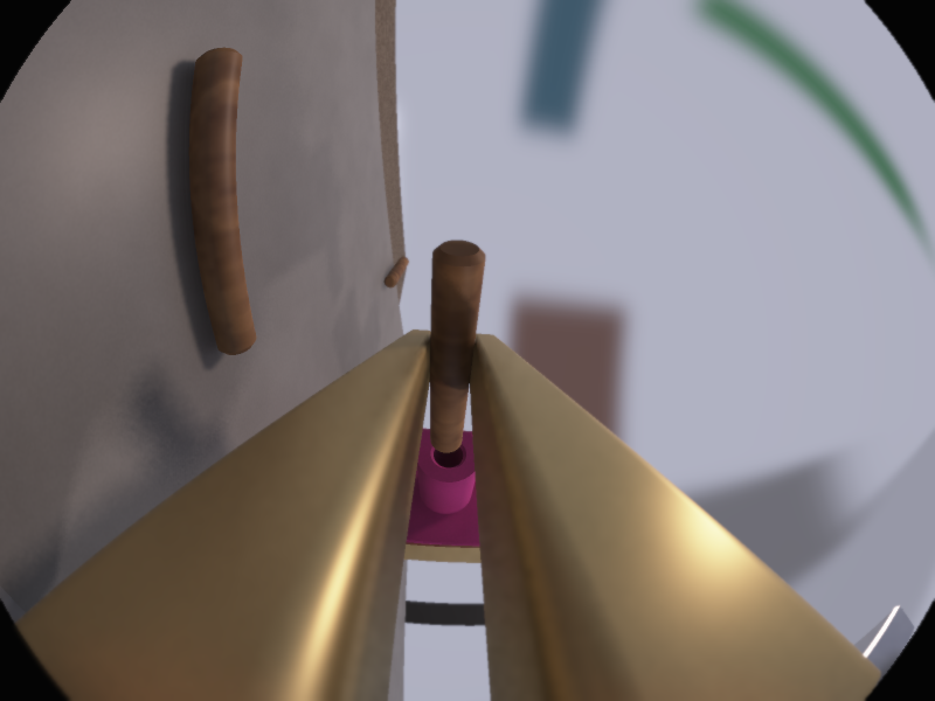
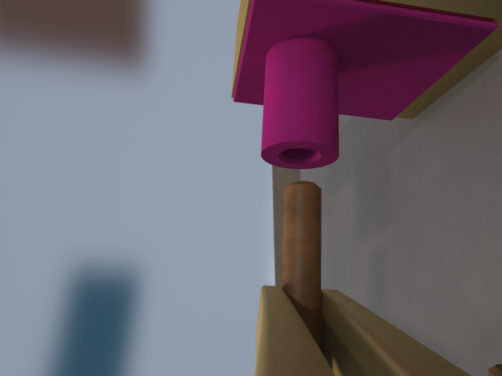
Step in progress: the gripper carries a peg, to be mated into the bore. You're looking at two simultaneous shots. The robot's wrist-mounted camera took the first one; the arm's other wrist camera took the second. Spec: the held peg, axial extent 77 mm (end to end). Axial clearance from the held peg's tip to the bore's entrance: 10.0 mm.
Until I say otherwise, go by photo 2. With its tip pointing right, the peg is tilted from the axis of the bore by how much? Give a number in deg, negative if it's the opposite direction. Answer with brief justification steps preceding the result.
Tip at [303, 184]
30 mm back along its center line: [301, 278]
If it were straight, that would be at [301, 278]
The difference has a component of 0.0 px left
At about 3.3 px/mm, that's 0.0 / 3.3 = 0.0 mm
Its rear end leans asin(0.0 / 30) = 0° that way
=> 0
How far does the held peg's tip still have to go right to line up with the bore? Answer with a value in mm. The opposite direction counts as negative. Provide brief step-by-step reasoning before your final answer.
Tip at [303, 184], bore at [299, 156]
Gap along the axis ≈ 10.0 mm
Pushed straight in, it lands at [303, 156]
Its miss has a component of 4.0 px right
Scale that way ≈ 3.0 px/mm
Offset = 4.0 / 3.0 = 1.3 mm
=> -1.3
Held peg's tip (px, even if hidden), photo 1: [446, 441]
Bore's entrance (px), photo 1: [448, 453]
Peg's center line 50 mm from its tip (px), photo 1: [452, 340]
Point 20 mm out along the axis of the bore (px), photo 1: [450, 425]
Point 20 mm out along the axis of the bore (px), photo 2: [298, 214]
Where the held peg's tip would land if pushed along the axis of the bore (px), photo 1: [445, 454]
